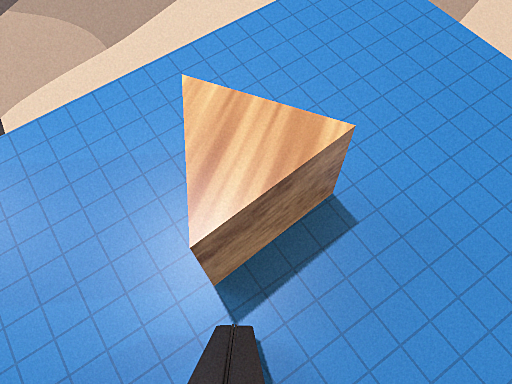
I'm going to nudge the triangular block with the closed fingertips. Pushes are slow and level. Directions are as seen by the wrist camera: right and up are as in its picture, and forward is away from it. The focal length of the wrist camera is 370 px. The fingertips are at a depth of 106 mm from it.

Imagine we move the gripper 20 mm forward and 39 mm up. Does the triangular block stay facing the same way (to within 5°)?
No.

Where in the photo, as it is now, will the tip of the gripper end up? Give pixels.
(238, 194)

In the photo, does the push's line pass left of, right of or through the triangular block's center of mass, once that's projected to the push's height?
Left of it
